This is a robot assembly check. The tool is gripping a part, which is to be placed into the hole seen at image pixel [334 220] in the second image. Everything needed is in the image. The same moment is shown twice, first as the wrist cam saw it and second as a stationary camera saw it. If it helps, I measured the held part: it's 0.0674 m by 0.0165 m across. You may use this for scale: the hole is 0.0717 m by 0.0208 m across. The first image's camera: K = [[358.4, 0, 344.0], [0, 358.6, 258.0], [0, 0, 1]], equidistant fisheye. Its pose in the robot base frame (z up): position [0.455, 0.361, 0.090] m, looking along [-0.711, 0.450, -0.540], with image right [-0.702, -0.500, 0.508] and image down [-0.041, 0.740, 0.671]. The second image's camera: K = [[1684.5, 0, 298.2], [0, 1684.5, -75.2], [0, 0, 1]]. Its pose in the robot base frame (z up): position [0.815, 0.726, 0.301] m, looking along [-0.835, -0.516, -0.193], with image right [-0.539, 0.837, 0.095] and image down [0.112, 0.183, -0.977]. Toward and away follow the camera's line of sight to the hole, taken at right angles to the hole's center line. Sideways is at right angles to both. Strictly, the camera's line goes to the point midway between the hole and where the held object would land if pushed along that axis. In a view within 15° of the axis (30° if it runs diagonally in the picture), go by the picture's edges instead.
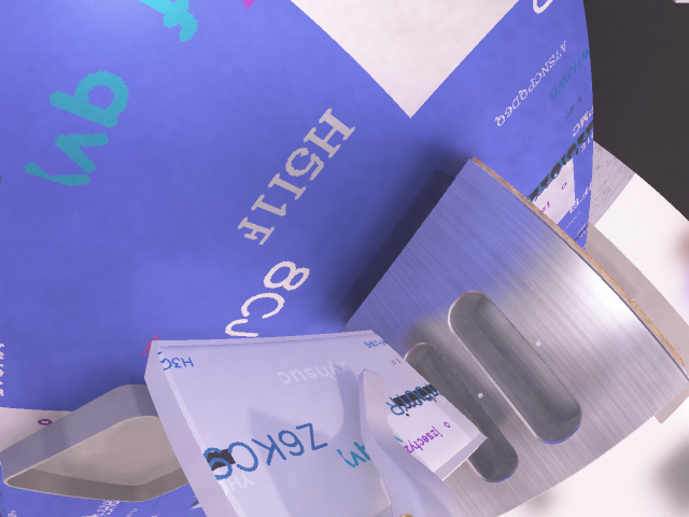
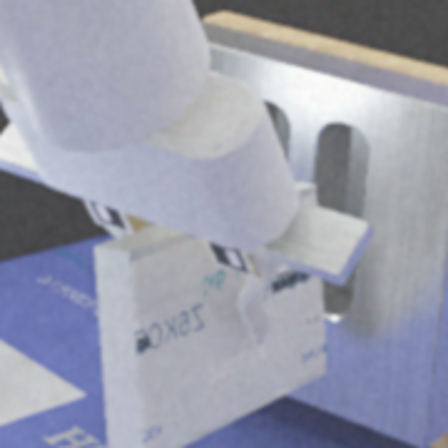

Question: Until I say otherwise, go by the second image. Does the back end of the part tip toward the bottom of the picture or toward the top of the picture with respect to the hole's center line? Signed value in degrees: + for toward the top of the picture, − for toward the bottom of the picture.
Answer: +3

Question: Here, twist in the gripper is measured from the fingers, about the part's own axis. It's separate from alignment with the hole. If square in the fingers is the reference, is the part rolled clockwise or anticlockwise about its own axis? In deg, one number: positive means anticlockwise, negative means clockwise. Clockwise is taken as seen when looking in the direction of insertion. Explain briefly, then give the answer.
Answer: Across its leading end, its midline runs from (299, 184) to (310, 370)
Square in the fingers, that would run from (313, 187) to (295, 366)
So it's rolled about 11° anticlockwise
=> +11

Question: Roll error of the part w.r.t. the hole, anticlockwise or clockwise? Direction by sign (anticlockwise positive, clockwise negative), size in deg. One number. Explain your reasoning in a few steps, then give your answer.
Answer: Across its leading end, its midline runs from (299, 184) to (310, 370)
Matched to the hole, that would run from (313, 187) to (295, 366)
So it's rolled about 11° anticlockwise
=> +11

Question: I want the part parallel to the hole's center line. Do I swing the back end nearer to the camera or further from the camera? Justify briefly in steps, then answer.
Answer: Leading end at (304, 277)
50 mm back along its center line: (211, 317)
If it were straight, that would be at (221, 322)
The difference has a component of 7.6 px further from the camera
At about 2.37 px/mm, that's 7.6 / 2.37 = 3.2 mm
Its back end leans asin(3.2 / 50) = 4° that way, so its leading end points nearer to the camera
=> nearer

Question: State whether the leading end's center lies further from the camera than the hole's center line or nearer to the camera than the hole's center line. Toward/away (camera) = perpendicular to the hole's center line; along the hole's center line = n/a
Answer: further

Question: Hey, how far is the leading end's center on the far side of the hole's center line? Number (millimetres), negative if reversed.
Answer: +10.6
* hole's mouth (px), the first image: (457, 413)
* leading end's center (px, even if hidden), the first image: (415, 393)
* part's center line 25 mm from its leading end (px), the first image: (378, 407)
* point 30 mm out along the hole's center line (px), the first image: (419, 438)
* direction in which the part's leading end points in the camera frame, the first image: [0.66, 0.10, 0.75]
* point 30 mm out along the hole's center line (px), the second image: (288, 243)
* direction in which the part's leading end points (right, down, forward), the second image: [0.61, -0.10, 0.79]
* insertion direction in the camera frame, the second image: [0.54, -0.11, 0.83]
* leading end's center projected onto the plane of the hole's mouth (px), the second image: (329, 264)
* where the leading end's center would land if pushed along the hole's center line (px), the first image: (436, 383)

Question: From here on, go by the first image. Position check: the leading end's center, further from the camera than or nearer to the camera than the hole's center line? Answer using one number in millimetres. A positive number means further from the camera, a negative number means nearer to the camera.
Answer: +2.4

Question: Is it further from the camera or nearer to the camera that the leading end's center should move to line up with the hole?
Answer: nearer
